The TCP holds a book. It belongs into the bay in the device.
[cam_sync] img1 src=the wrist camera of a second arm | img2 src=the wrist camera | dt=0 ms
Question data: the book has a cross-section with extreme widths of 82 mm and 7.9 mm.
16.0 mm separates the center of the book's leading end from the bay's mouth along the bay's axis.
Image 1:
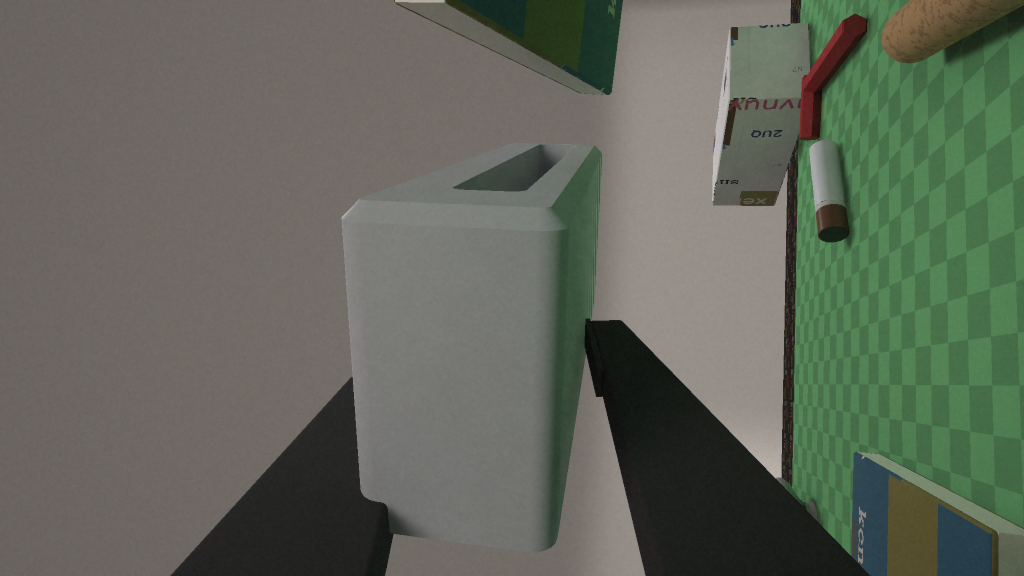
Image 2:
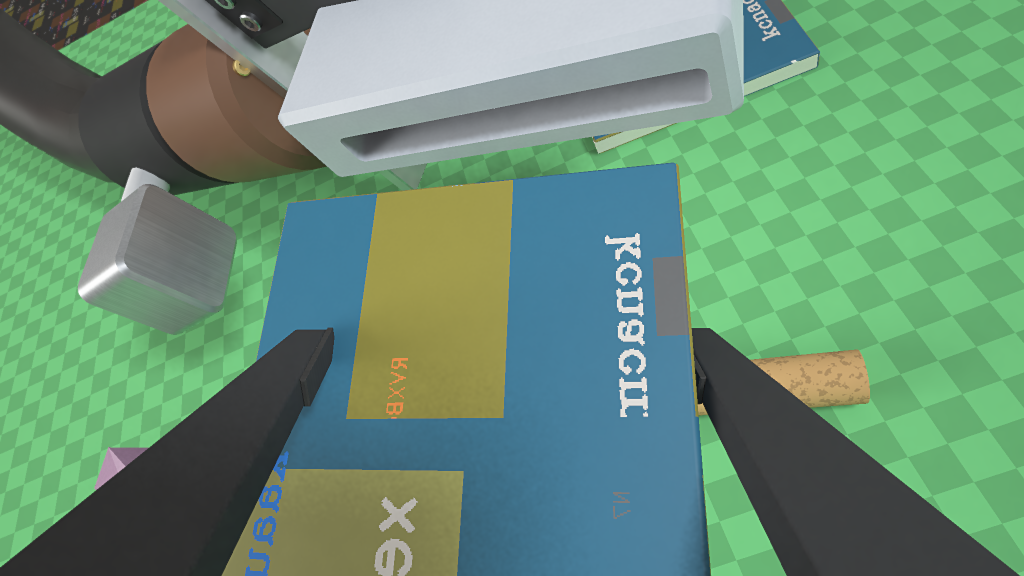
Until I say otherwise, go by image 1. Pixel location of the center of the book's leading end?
x=539, y=65

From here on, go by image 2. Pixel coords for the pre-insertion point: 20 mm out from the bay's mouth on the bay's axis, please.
x=489, y=203

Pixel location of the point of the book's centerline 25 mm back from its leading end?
x=464, y=306

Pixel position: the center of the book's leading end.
x=472, y=192

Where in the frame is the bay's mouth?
x=504, y=122

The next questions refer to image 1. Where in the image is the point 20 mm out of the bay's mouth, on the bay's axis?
x=537, y=42

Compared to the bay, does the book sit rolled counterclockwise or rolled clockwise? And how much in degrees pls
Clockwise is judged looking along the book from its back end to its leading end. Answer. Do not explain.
10.9 deg clockwise

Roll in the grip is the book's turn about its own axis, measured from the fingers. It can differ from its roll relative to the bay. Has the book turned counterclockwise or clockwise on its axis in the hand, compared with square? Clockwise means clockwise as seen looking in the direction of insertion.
counterclockwise

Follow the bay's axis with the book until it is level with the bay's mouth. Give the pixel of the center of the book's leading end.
x=537, y=162

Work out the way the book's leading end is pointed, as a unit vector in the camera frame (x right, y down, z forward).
[-0.09, 0.97, 0.22]

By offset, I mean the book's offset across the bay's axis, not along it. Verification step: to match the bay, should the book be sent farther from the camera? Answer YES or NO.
YES

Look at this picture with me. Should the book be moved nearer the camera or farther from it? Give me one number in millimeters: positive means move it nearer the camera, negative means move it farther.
-5.3 mm

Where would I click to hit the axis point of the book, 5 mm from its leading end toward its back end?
x=543, y=33

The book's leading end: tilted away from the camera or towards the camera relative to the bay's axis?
towards

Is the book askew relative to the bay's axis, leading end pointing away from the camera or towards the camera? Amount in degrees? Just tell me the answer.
4.6 deg towards

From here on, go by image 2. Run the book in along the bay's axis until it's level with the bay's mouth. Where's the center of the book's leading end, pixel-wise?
x=485, y=130

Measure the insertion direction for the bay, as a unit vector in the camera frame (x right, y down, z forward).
[0.14, -0.91, 0.39]

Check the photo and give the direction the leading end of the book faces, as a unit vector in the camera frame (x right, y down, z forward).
[0.04, -0.92, 0.38]

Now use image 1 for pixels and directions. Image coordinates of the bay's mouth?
x=535, y=159
